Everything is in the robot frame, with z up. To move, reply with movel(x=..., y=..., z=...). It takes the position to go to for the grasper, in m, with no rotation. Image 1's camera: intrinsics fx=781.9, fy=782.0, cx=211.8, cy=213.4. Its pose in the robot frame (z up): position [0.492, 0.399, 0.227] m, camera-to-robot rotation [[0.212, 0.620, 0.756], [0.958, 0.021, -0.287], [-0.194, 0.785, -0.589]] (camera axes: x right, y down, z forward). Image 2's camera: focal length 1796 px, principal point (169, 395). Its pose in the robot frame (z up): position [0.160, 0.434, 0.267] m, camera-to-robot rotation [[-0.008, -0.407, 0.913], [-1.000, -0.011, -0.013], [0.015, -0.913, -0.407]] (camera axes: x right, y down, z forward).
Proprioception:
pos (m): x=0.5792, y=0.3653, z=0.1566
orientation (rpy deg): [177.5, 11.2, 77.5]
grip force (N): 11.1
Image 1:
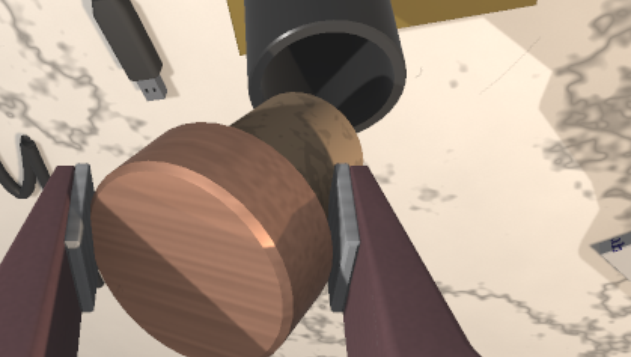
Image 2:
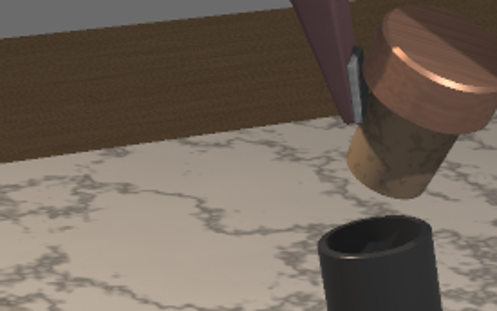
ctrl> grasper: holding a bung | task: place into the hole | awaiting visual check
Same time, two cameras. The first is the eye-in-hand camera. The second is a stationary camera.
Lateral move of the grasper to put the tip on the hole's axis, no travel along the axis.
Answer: movel(x=0.5805, y=0.3704, z=0.1556)
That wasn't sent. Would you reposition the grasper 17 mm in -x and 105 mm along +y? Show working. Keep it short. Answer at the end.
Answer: Now at x=0.5792, y=0.3653, z=0.1566
Move by x=-0.0170, y=0.1050, z=0.0000
x: 0.5792 - 0.0170 = 0.5622
y: 0.3653 + 0.1050 = 0.4703
z: 0.1566 + 0.0000 = 0.1566
So: movel(x=0.5622, y=0.4703, z=0.1566)
